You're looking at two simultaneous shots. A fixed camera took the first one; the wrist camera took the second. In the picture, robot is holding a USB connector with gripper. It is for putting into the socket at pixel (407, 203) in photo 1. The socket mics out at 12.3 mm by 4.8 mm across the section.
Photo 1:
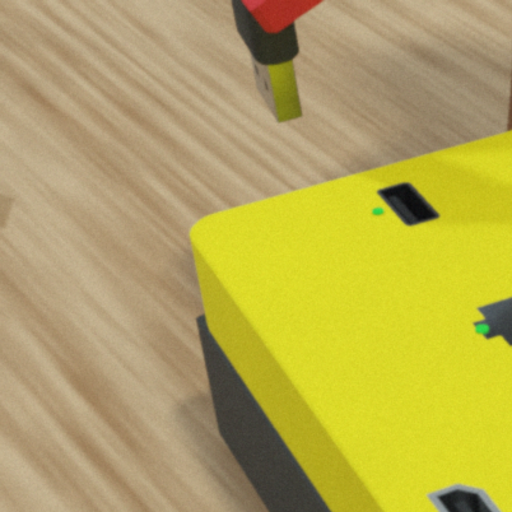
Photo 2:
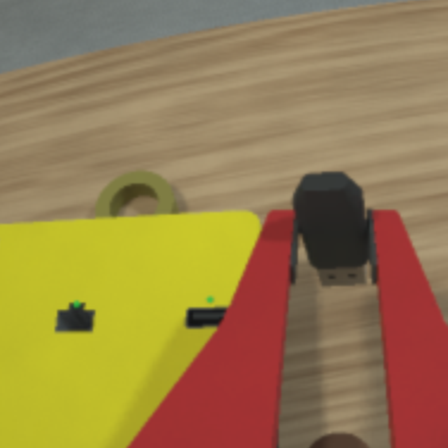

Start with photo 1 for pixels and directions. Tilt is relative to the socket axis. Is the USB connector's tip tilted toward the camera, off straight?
No.
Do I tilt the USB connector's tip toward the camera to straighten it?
Yes.
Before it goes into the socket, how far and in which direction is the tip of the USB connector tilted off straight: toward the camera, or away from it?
6° away from the camera
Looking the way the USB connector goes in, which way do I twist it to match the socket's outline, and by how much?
Counterclockwise, 3°
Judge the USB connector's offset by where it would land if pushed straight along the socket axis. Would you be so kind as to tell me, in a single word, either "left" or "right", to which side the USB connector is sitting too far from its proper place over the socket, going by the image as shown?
left
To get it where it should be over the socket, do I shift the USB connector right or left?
right
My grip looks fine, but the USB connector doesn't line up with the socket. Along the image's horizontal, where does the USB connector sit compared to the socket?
To the left of it.
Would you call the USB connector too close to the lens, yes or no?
No
